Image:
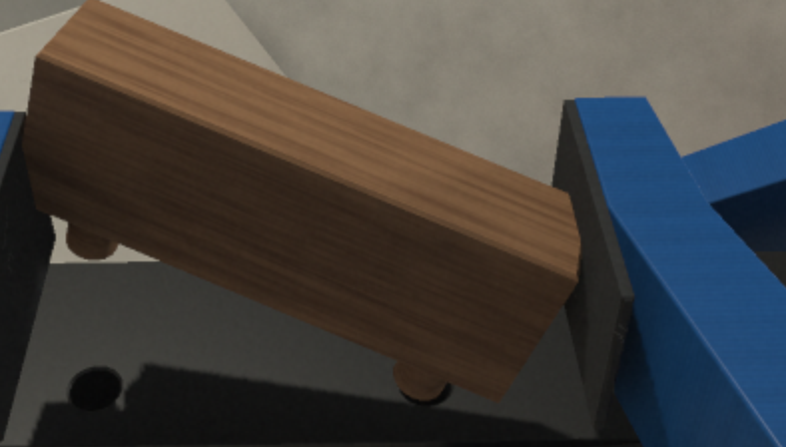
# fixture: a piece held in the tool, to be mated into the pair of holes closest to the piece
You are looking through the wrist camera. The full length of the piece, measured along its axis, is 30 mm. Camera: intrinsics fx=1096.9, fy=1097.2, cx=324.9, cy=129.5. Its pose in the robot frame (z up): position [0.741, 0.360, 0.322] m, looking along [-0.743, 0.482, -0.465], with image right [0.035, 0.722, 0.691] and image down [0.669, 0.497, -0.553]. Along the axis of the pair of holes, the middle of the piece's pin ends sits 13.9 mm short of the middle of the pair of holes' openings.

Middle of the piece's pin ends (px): [252, 312]
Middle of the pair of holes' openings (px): [259, 385]
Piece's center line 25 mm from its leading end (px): [309, 162]
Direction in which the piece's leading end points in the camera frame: [-0.28, 0.73, 0.62]
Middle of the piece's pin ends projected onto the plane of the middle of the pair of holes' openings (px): [259, 385]

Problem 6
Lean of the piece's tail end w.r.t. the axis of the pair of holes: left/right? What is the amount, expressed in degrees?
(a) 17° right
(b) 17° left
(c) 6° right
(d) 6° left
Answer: a

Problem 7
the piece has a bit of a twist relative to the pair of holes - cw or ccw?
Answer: cw

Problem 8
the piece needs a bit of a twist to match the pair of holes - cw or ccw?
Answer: ccw

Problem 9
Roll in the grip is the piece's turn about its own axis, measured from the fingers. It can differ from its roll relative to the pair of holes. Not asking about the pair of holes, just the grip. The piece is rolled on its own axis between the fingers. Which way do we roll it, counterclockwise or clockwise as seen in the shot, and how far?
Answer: Counterclockwise, 16°

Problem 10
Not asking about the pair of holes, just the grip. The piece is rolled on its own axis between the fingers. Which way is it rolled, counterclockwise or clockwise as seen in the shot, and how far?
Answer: Clockwise, 16°

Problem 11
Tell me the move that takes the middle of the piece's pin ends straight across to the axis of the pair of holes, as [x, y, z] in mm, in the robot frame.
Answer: [0.0, 0.0, 0.0]

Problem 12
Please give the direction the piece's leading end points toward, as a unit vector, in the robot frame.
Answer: [0.02, 0.46, -0.89]

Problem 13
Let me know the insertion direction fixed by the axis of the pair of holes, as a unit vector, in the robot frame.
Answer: [0.06, 0.70, -0.71]

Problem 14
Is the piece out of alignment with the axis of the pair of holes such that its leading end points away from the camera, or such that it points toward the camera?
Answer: Away

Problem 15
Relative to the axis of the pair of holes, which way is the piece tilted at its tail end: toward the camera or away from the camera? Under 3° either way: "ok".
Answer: Toward
